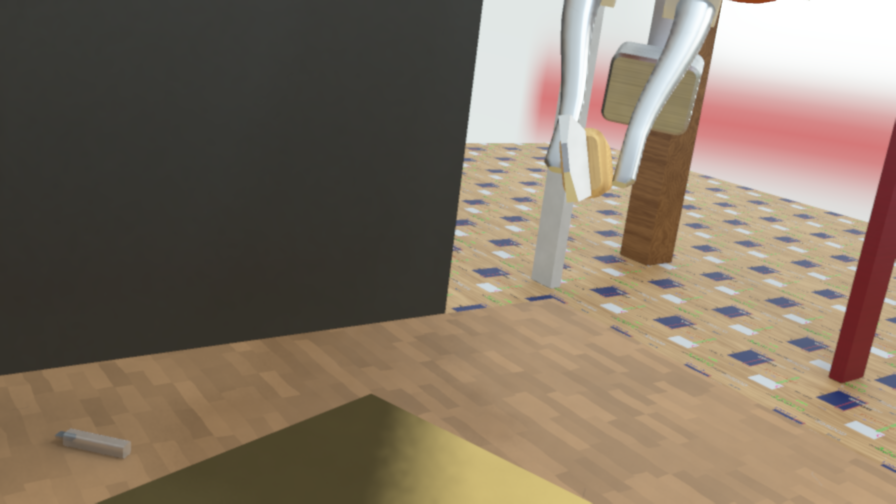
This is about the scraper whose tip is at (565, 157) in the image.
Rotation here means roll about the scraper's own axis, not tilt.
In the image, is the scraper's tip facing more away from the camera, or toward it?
toward

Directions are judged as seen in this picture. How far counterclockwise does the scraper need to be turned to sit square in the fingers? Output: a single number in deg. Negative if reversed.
-19

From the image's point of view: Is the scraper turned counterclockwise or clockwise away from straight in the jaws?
counterclockwise
